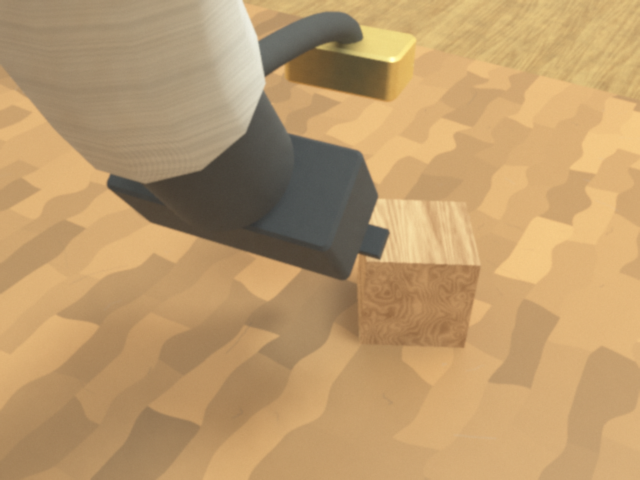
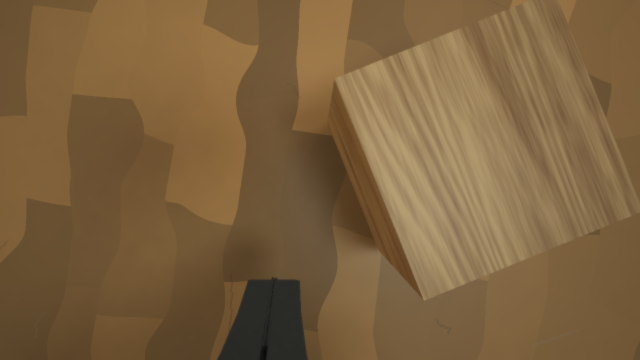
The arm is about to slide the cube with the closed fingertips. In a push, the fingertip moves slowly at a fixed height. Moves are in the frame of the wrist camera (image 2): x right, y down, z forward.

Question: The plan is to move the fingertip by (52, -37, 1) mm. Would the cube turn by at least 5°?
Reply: No

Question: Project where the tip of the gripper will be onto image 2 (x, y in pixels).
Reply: (455, 162)

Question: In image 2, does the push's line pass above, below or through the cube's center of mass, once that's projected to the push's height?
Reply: Through it

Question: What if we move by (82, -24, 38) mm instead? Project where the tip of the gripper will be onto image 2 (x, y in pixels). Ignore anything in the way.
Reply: (491, 198)

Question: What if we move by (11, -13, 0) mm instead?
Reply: (313, 243)

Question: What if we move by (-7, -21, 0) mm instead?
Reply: (250, 216)

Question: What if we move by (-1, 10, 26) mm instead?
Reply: (282, 292)

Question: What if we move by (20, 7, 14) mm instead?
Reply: (340, 294)

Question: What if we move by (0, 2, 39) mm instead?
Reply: (288, 262)
